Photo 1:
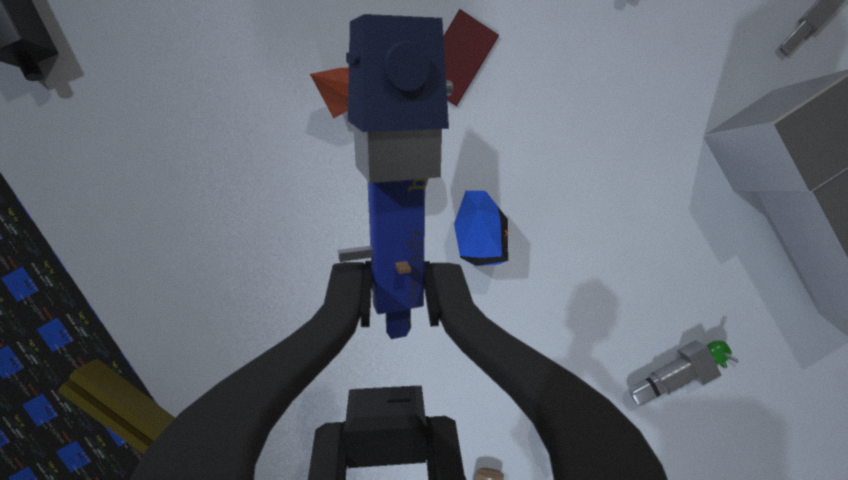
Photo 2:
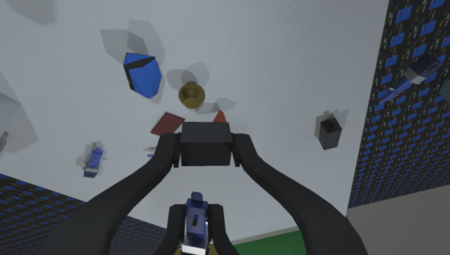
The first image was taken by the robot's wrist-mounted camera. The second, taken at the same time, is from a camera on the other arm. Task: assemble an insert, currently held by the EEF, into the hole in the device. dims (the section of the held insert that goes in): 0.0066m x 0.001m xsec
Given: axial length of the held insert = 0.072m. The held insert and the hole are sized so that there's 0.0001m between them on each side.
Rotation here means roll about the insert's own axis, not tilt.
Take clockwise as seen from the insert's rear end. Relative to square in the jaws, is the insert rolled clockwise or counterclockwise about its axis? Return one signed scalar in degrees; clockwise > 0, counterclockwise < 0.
-14

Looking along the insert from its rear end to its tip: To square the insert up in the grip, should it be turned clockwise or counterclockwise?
clockwise
